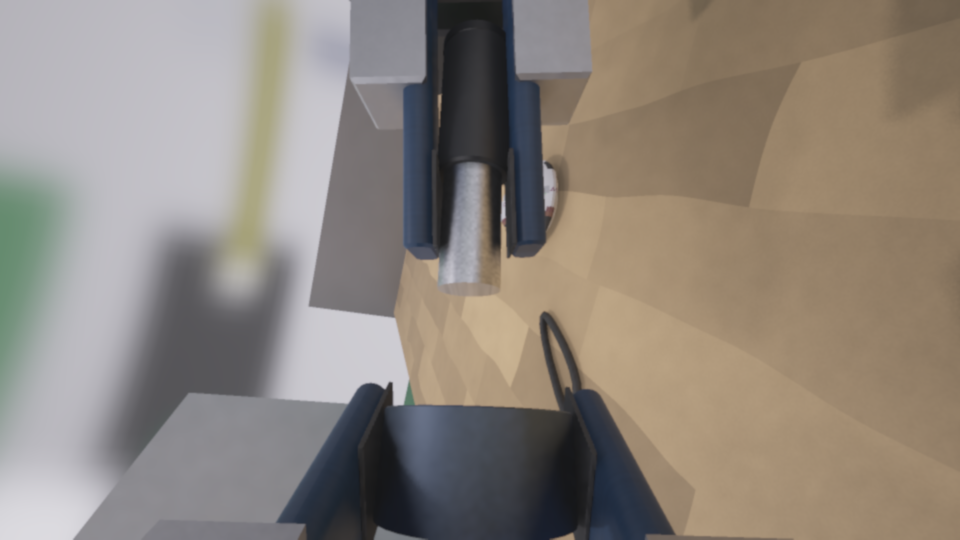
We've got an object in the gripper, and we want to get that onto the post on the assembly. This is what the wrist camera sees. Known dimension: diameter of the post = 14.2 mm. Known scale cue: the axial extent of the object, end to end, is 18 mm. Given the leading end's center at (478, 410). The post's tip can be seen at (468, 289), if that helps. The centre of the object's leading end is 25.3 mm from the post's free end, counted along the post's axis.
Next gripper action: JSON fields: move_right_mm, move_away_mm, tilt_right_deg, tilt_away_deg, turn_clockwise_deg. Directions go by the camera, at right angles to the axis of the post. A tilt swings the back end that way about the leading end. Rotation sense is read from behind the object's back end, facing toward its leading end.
{"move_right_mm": -2.8, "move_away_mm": 6.1, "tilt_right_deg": 0, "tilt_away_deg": 5, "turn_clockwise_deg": 0}

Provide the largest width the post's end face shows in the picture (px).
63

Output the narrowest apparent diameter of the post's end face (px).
14

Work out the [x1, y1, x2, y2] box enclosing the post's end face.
[437, 282, 500, 296]

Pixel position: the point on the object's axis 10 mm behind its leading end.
(476, 467)

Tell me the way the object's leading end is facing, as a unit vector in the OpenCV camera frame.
[0.03, -0.93, 0.36]

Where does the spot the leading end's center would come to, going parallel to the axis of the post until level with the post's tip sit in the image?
(482, 283)
